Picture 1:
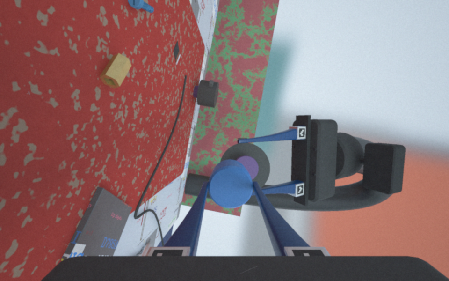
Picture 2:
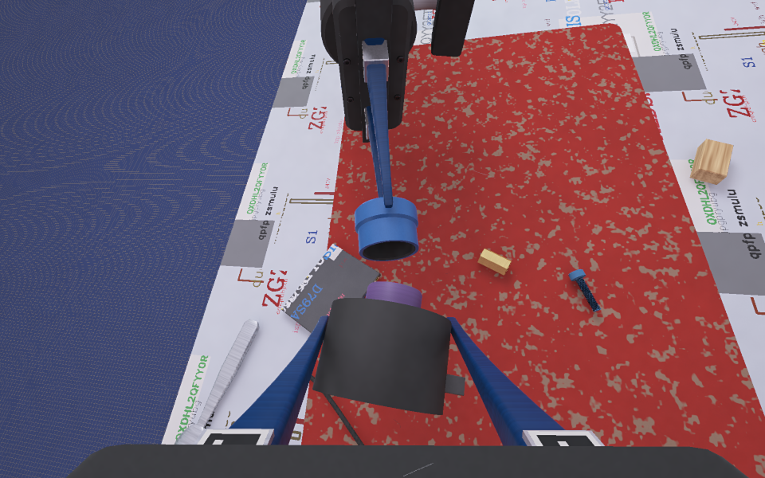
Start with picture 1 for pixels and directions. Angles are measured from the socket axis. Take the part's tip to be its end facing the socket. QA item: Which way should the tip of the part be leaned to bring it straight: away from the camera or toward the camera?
The tip should be leaned 14° away from the camera.

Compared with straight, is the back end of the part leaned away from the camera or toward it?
Away from the camera

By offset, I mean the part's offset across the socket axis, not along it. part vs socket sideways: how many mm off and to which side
17.9 mm, right

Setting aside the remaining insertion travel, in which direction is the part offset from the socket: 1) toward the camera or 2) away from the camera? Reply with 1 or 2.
2

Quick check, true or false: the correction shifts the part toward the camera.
True
